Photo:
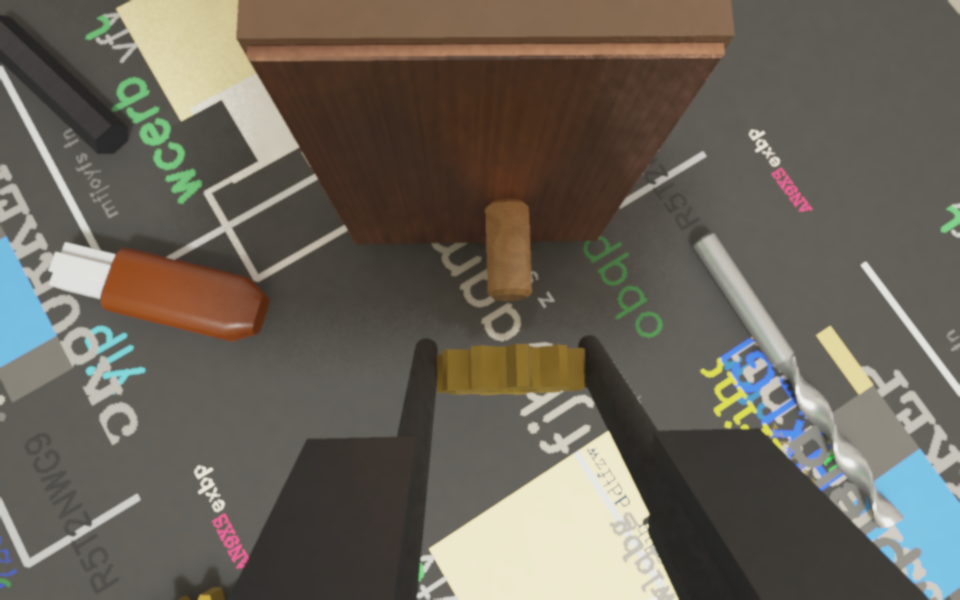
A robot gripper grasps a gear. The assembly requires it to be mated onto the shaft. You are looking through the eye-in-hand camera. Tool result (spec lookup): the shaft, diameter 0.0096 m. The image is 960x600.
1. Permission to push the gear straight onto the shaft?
Yes. It's lined up and straight, so guide it straight on.
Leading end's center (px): x=510, y=353
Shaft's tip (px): x=509, y=297
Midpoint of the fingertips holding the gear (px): x=507, y=356
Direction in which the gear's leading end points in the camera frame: [-0.02, -0.98, 0.20]
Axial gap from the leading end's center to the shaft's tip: 12.1 mm
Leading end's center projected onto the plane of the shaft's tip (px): x=508, y=297
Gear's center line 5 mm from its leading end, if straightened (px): x=511, y=376
